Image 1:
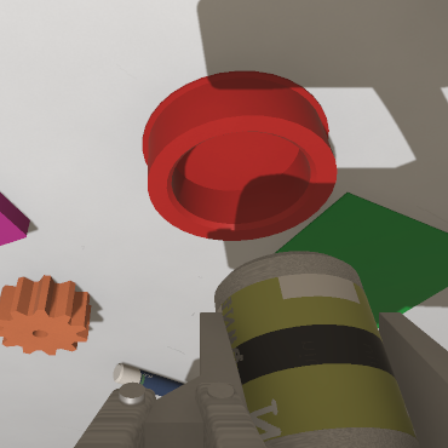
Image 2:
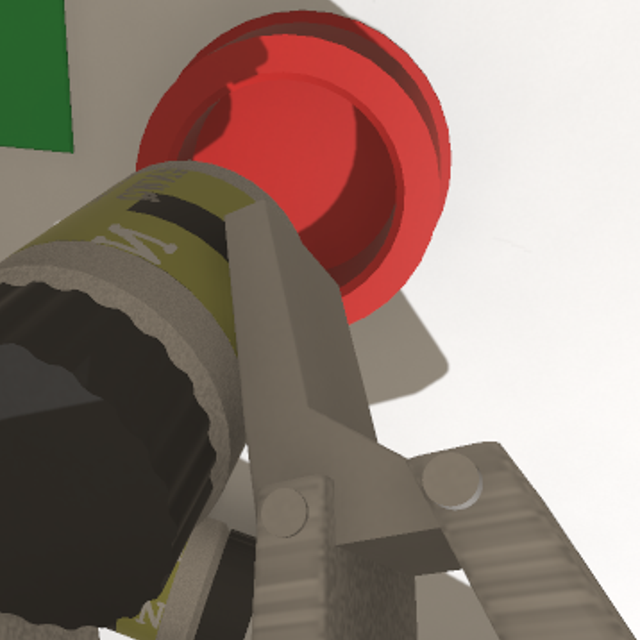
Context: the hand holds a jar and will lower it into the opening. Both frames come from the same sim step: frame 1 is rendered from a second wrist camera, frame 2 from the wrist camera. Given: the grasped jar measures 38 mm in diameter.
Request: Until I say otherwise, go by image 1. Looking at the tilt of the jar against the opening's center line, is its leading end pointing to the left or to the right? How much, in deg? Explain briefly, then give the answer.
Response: Leading end at [284, 285]
30 mm back along its center line: [314, 414]
If it were straight, that would be at [310, 412]
The difference has a component of 3.6 px to the right
At about 4.62 px/mm, that's 3.6 / 4.62 = 0.8 mm
Its back end leans asin(0.8 / 30) = 2° that way, so its leading end points to the left
=> 2° left

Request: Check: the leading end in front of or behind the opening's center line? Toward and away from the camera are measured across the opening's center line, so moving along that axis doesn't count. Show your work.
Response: Image 1: leading end at [284, 285], opening at [241, 185]
Image 2: leading end at [197, 275], opening at [278, 201]
Let g be the gap along the axis, d the offset away from image 1's camera, and s the offset to the right in image 1
s ≈ 6.8 mm
In image 1 it looks 27.4 mm out along the axis: 0.77 g + 0.64 d - 0.02 s = 27.4
In image 2 it looks -5.4 mm across the axis (right is positive): -0.92 d - 0.39 s = -5.4
Solving: g = 33.3 mm, d = 3.0 mm
=> Behind

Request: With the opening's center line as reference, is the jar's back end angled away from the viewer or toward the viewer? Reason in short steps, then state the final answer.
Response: If it were straight, the jar would be seen about 61° from end-on
It's seen about 64° from end-on
Its back end leans 64 - 61 = 3° away from the viewer, so its leading end points toward the viewer
=> Away

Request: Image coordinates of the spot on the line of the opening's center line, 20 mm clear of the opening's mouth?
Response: [250, 239]

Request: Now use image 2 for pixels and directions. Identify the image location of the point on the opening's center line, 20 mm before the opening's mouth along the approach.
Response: [257, 237]

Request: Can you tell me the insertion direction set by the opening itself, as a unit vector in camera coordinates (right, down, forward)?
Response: [0.29, -0.51, 0.81]

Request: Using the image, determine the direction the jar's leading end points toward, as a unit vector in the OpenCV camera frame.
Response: [0.34, -0.49, 0.80]

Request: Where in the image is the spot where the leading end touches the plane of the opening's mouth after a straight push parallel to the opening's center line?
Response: [242, 209]

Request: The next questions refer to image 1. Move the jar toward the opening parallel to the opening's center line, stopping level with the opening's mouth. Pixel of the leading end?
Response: [263, 188]

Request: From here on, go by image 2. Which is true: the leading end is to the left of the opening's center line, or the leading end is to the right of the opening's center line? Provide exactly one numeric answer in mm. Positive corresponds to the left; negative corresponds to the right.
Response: 7.1
